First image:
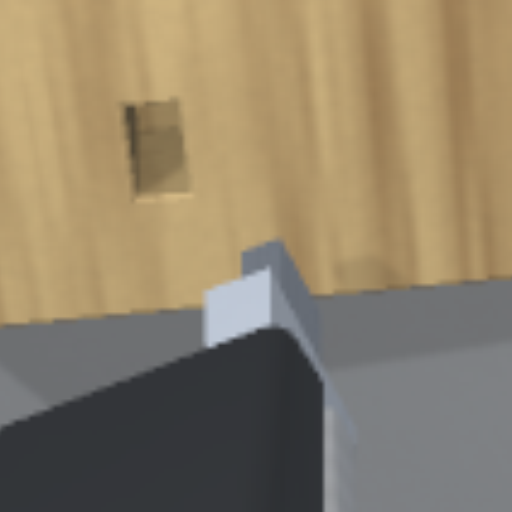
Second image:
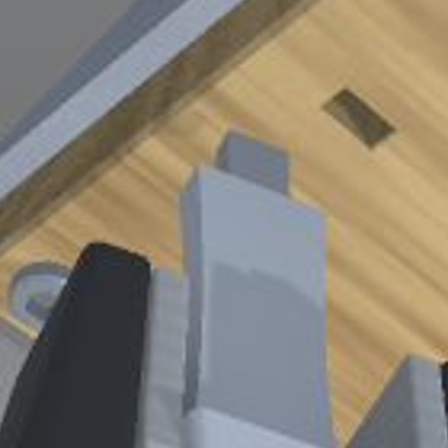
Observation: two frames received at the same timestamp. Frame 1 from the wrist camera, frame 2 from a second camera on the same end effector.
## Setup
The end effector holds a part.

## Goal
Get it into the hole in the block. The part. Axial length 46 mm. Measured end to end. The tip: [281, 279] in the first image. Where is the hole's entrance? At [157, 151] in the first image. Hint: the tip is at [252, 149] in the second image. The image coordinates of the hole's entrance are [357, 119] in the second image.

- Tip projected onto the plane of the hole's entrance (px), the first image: [278, 232]
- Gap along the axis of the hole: 4 mm
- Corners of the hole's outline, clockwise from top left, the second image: [319, 108], [345, 89], [394, 130], [369, 149]
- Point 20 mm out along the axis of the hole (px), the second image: [365, 311]
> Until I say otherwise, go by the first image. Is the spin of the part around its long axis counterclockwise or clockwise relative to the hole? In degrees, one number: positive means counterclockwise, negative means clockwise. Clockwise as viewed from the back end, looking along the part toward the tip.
18
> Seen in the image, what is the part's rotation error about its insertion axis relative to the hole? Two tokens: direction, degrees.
anticlockwise 18
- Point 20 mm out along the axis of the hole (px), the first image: [155, 425]
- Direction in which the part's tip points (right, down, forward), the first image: [0.00, -0.49, 0.87]
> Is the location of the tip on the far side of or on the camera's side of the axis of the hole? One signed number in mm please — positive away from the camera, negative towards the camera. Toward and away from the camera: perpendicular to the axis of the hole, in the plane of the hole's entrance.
5
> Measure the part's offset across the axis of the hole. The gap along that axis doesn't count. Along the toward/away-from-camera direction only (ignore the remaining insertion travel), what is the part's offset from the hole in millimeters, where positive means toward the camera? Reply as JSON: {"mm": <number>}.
{"mm": -5}
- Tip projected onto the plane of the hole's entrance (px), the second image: [254, 117]
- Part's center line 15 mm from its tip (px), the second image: [254, 292]
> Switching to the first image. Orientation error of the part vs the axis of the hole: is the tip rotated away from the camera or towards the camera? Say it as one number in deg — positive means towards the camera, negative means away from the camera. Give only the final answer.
-1
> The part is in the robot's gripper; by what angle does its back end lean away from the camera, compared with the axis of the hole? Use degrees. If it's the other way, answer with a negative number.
-1
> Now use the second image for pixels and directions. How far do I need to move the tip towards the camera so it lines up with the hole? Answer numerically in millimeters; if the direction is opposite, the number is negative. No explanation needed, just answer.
0
